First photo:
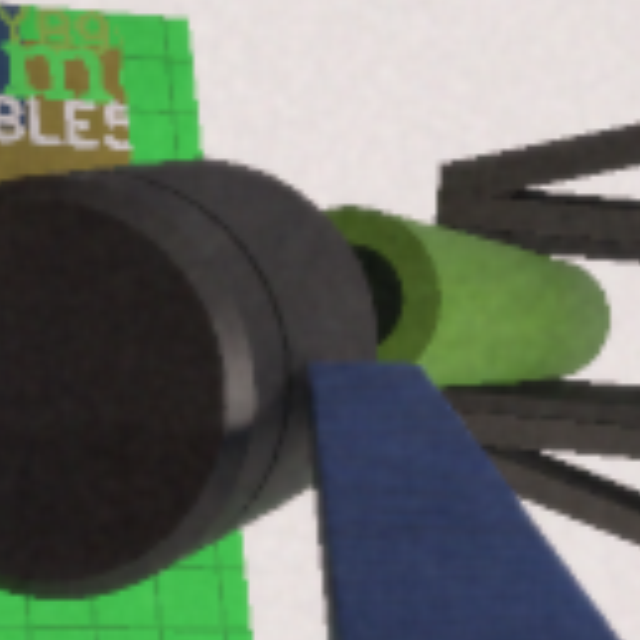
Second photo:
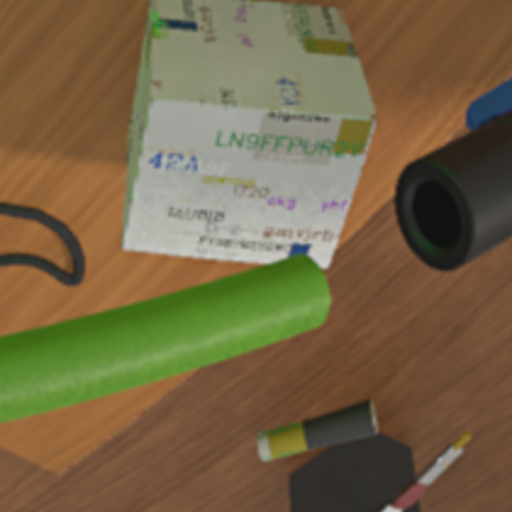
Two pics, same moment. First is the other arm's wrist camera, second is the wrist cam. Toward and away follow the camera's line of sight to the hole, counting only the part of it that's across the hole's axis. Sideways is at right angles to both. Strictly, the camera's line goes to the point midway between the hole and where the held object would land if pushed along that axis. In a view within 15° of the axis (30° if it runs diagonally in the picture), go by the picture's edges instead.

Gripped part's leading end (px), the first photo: [349, 299]
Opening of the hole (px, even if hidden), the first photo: [202, 341]
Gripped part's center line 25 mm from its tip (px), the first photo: [414, 305]
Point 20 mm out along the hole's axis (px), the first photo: [297, 311]
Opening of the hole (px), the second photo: [431, 216]
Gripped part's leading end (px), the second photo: [306, 290]
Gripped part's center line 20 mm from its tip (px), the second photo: [188, 329]
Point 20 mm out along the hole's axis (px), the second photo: [336, 265]
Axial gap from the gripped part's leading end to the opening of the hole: 26.7 mm
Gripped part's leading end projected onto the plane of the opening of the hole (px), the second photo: [437, 223]
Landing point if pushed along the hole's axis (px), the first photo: [231, 337]
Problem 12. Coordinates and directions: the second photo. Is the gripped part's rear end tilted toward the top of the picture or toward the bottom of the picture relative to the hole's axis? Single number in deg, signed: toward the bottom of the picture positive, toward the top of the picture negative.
-5
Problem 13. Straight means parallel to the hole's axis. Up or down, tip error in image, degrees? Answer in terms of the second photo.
Down 5°
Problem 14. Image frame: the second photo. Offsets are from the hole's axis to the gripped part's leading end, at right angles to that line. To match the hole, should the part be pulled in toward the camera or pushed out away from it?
Pushed out
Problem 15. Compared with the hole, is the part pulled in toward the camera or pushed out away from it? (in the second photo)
Pulled in
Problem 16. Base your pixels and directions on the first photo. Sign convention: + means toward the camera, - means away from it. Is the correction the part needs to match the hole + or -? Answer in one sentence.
The correction is -.
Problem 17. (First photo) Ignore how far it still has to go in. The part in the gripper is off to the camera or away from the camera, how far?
To the camera, 1.5 mm.
